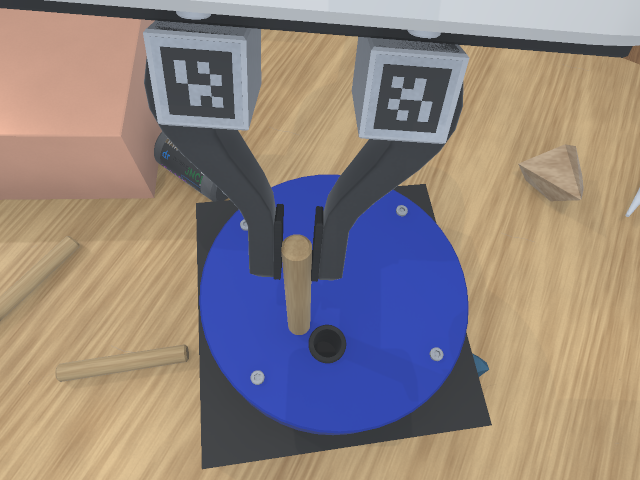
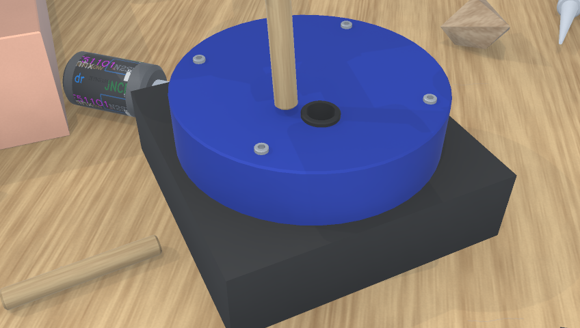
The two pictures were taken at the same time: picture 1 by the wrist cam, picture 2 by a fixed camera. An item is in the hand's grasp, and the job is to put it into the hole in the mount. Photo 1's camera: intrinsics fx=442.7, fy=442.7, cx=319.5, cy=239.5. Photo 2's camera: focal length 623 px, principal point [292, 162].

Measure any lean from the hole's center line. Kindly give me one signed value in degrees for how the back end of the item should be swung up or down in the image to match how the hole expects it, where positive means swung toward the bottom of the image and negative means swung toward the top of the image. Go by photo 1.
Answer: +6°
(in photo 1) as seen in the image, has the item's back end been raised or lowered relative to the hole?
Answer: it's been raised.
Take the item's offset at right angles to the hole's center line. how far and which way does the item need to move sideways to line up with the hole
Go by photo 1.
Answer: 10.5 mm right
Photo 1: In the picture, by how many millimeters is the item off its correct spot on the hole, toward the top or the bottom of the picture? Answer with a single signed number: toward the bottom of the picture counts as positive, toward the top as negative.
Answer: -6.2 mm
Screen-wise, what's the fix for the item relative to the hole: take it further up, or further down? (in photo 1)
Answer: Take it further down on the screen.
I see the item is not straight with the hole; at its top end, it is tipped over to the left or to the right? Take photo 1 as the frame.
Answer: It is tipped to the left.
